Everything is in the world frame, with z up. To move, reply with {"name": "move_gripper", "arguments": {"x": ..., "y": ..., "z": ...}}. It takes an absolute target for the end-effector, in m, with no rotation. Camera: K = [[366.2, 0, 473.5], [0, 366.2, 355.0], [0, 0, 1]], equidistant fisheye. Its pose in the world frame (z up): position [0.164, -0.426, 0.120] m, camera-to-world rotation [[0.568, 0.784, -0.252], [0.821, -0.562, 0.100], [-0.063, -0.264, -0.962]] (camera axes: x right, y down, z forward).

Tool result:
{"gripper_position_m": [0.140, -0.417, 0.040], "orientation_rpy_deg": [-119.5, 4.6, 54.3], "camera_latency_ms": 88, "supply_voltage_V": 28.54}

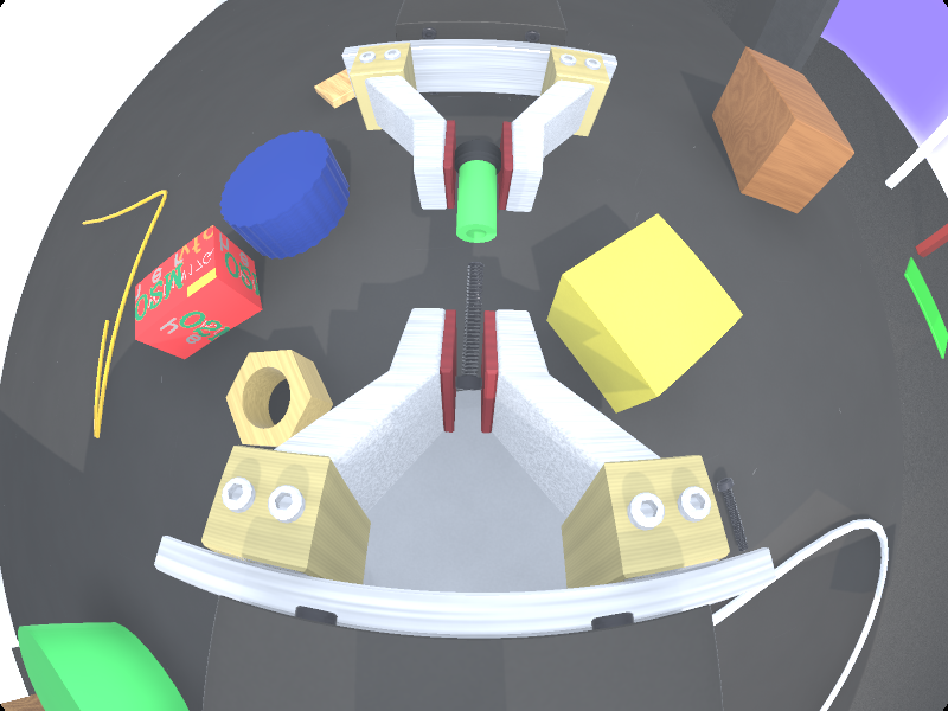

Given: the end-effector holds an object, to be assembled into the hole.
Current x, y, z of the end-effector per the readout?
[0.140, -0.417, 0.040]
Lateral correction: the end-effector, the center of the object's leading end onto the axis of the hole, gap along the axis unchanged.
{"name": "move_gripper", "arguments": {"x": 0.140, "y": -0.417, "z": 0.040}}
